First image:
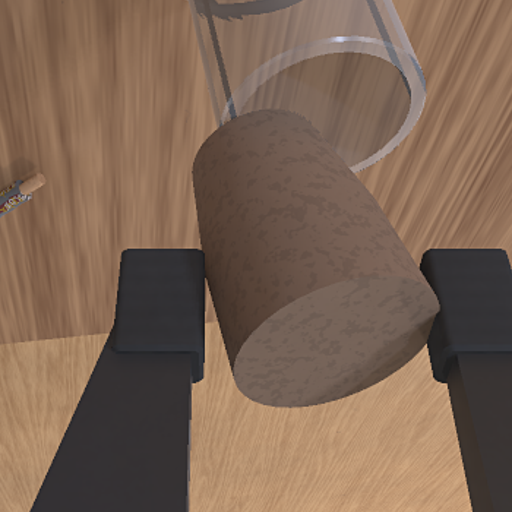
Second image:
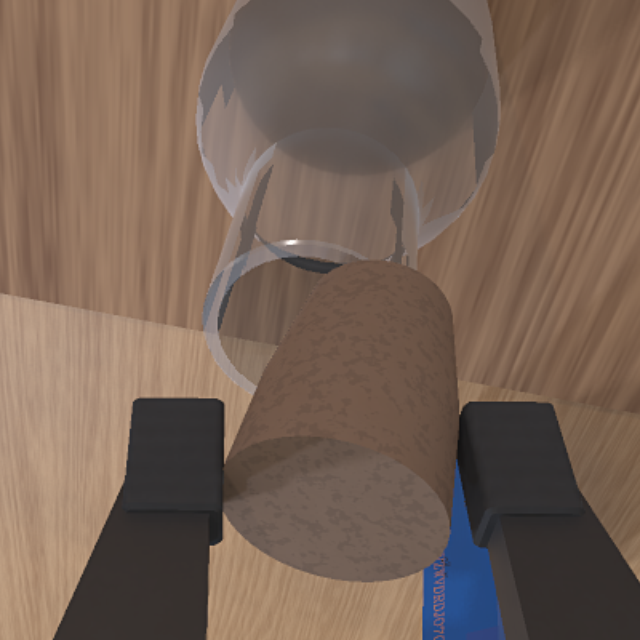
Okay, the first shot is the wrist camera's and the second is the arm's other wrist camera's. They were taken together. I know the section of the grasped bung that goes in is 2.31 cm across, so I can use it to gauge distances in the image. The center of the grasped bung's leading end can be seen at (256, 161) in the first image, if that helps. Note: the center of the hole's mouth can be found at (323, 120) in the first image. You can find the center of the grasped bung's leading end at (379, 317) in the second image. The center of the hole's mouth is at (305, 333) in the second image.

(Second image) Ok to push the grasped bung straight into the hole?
No. Swing the grasped bung's tail end 6 deg right and 6 deg towards the camera, pivoting on its leading end. Shift the grasped bung 9.1 mm left and 5.2 mm away from the camera. Then guide it straight in.
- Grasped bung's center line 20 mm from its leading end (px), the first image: (304, 271)
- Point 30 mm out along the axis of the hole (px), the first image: (386, 313)
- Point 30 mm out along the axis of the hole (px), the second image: (275, 499)
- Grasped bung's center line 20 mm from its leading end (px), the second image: (350, 434)
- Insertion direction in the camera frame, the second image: [0.17, -0.65, 0.74]
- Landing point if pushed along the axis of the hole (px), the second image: (380, 310)
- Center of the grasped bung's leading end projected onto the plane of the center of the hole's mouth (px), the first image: (254, 154)
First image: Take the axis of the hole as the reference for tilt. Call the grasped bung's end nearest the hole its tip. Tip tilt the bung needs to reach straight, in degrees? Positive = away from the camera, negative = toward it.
-5°
